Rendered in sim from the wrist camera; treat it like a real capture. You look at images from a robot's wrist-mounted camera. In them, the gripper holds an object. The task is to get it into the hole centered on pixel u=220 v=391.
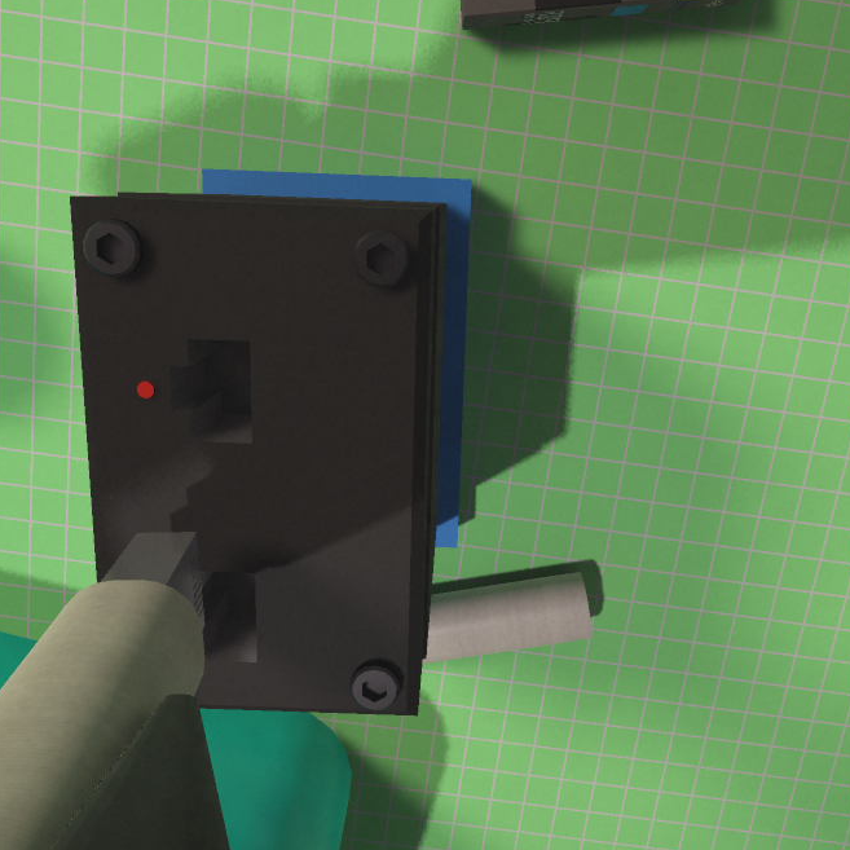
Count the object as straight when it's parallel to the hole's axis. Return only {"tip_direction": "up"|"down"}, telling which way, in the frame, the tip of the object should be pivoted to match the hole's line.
{"tip_direction": "down"}
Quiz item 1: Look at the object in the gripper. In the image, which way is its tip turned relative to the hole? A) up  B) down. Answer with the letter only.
A
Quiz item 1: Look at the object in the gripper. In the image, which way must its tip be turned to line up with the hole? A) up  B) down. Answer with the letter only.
B
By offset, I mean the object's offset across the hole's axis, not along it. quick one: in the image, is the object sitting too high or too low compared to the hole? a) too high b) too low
b
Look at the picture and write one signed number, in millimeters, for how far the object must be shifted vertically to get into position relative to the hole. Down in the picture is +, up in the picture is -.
-19.9 mm
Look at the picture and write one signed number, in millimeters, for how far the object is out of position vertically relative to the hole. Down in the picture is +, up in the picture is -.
+19.9 mm
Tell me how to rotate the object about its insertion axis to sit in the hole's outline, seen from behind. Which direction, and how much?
Clockwise, 2 degrees
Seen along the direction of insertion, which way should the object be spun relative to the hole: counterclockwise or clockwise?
It should be spun clockwise.
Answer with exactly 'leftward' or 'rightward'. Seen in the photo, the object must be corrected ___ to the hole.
rightward
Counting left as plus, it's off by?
4.5 mm
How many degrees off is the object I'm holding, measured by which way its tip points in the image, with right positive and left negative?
-3°
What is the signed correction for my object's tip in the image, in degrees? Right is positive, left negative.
3°
